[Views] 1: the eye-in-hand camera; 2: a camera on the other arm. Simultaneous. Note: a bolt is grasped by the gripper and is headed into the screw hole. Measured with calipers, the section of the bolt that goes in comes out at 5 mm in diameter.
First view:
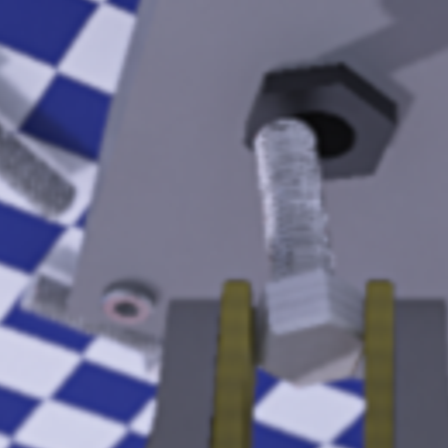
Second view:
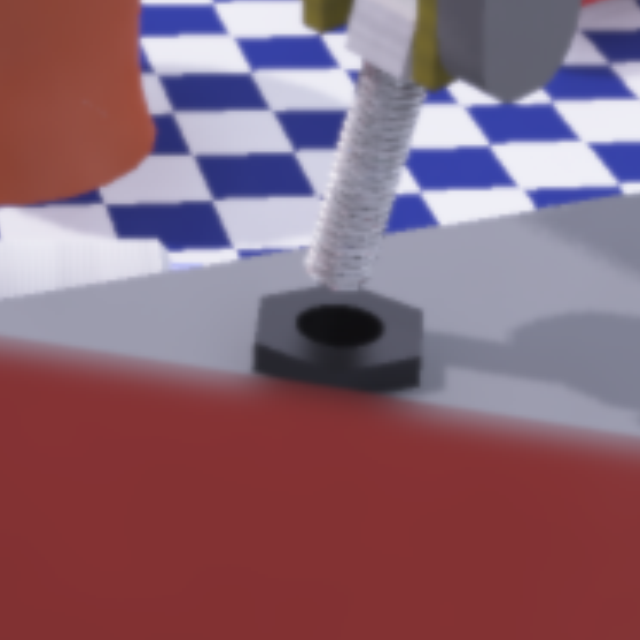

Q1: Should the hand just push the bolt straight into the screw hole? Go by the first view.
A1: Not yet. Tilt the bolt's back end 10° left and 5° to the far side, pivoting on its leading end. Move the bolt 2.9 mm right and 1.8 mm to the far side. Then guide it straight in.
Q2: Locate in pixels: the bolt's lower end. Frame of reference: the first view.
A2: (284, 140)
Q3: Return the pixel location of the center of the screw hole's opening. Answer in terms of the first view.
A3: (319, 135)
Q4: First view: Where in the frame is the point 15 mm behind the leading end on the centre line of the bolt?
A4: (302, 276)
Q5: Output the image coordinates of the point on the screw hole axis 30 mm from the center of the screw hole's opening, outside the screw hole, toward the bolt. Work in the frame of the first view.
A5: (287, 444)
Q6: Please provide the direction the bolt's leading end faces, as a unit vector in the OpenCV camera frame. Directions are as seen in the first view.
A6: [-0.14, -0.64, 0.75]
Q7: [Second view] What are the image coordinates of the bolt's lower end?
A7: (337, 272)
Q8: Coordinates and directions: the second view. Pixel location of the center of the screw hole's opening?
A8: (340, 325)
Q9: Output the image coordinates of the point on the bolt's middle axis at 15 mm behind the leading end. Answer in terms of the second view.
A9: (390, 89)
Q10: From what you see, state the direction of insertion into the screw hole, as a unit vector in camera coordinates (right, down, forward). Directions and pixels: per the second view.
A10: [-0.08, 0.83, 0.55]
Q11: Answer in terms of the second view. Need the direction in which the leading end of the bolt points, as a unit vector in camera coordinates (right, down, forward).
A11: [-0.25, 0.75, 0.61]
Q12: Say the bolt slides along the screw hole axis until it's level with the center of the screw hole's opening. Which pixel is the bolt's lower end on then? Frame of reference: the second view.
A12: (334, 302)
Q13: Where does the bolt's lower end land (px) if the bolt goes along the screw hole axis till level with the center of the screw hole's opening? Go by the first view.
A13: (287, 118)
